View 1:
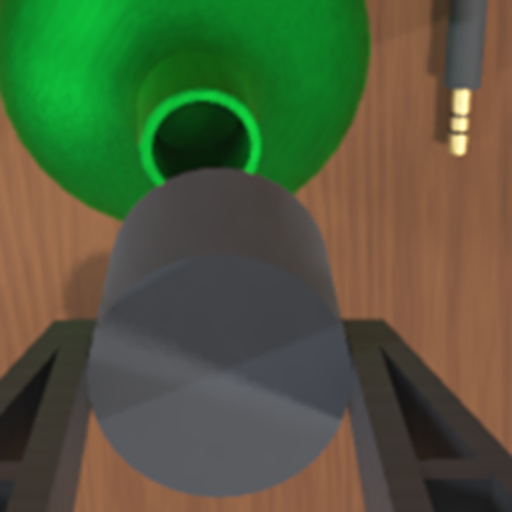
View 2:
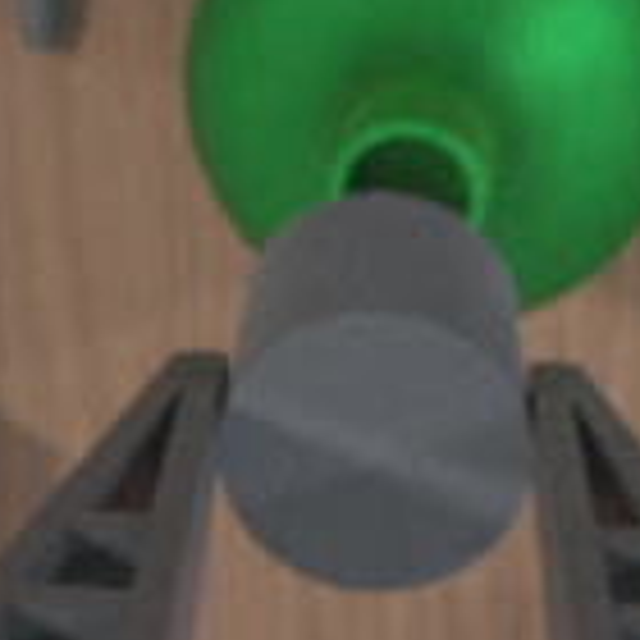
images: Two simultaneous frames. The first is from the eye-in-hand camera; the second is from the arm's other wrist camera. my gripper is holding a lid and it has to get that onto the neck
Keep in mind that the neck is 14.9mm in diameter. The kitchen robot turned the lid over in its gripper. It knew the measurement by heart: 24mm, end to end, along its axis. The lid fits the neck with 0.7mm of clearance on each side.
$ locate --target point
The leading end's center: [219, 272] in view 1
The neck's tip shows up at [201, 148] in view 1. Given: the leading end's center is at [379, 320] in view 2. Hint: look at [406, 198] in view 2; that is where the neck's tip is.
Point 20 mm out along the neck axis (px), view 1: [212, 209]
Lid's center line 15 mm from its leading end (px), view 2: [376, 402]
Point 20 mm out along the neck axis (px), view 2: [389, 266]
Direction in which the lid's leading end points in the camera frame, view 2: [-0.06, -0.18, 0.98]
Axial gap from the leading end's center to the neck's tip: 35 mm
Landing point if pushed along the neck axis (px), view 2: [410, 193]
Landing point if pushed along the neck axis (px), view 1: [198, 152]
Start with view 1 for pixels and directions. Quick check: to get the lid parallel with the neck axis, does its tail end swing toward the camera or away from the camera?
Away
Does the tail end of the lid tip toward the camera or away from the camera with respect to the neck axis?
Toward
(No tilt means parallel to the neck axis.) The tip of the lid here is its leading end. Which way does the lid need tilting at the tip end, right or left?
Left
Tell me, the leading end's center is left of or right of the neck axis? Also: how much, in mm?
0 mm
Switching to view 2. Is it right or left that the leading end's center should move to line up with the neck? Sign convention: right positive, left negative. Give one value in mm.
0
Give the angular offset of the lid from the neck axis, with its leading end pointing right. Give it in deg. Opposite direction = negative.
-5
